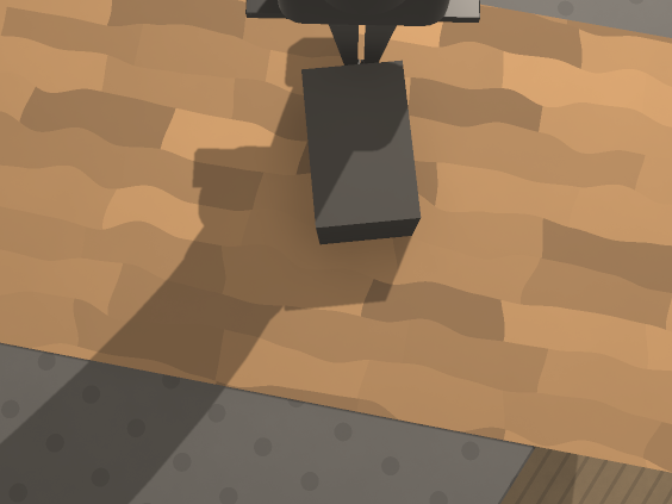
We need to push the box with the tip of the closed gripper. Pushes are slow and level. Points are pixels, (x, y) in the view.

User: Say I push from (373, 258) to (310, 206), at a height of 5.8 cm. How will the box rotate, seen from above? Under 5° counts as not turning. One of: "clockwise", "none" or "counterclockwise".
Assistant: clockwise
